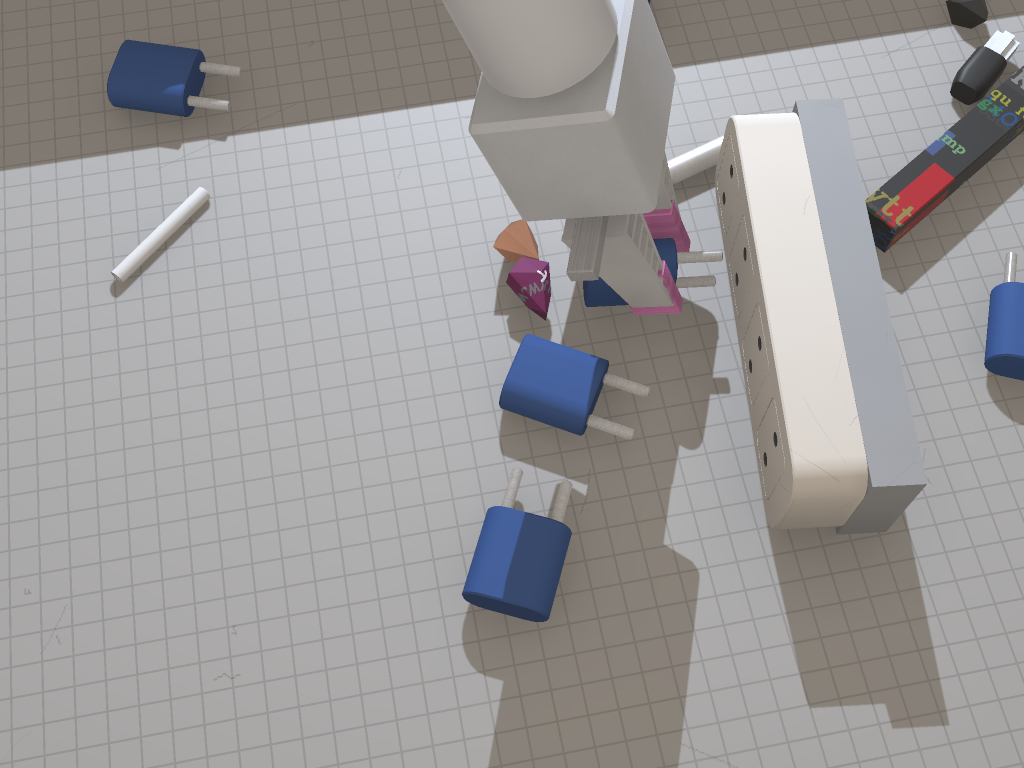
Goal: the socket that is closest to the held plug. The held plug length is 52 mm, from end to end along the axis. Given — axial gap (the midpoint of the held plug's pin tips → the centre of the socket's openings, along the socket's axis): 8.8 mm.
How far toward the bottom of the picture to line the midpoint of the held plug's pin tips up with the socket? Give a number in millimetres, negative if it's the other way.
-0.1
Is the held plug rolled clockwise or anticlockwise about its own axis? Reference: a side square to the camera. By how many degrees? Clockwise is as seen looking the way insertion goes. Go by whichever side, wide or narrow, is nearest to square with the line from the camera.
anticlockwise, 31 degrees
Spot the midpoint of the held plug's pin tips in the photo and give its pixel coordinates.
(718, 268)
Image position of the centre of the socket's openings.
(740, 267)
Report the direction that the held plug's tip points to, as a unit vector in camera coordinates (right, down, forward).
[1.00, -0.05, 0.02]
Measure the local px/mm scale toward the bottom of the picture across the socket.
2.6
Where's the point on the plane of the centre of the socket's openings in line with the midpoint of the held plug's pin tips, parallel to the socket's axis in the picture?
(740, 267)
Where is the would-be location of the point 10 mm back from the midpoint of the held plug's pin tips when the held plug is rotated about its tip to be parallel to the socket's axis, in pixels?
(693, 269)
